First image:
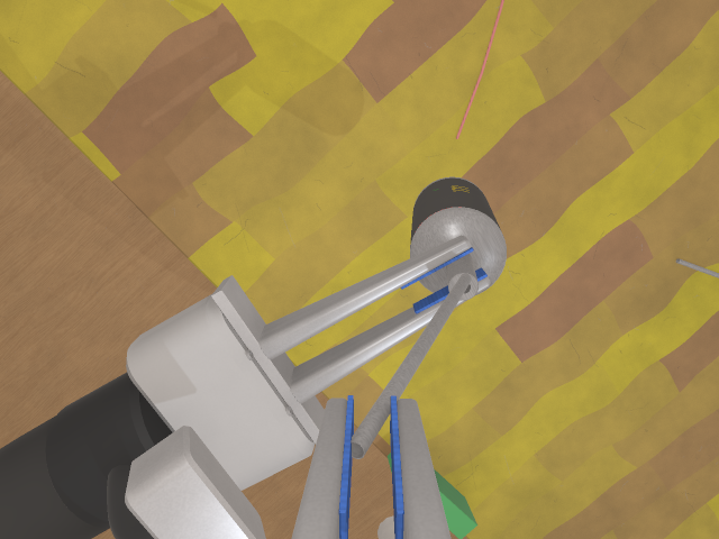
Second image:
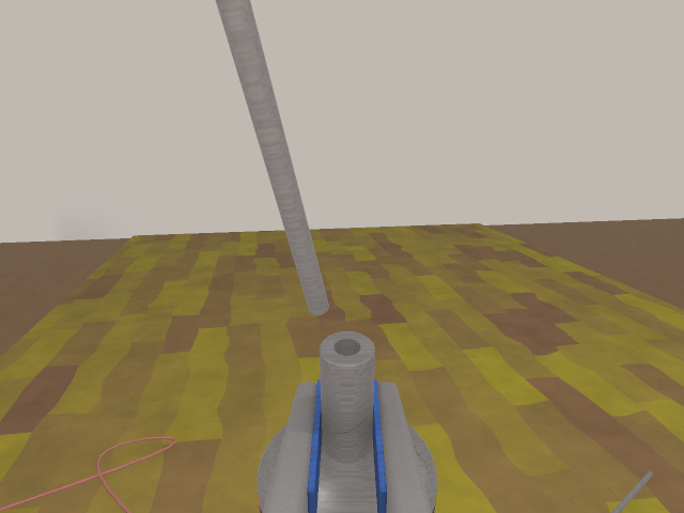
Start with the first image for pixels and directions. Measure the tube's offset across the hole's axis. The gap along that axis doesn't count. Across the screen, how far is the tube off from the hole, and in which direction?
1.6 mm to the right
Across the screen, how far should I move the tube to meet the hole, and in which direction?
1.6 mm to the left
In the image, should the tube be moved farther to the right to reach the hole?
No
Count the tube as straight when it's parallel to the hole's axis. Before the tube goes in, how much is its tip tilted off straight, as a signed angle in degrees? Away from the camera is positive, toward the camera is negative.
+4°
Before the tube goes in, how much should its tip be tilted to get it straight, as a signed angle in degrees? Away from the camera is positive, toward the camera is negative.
-4°
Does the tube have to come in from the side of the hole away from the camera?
No
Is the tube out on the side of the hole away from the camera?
No
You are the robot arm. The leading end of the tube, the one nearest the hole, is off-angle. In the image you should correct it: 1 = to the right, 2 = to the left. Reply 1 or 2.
2
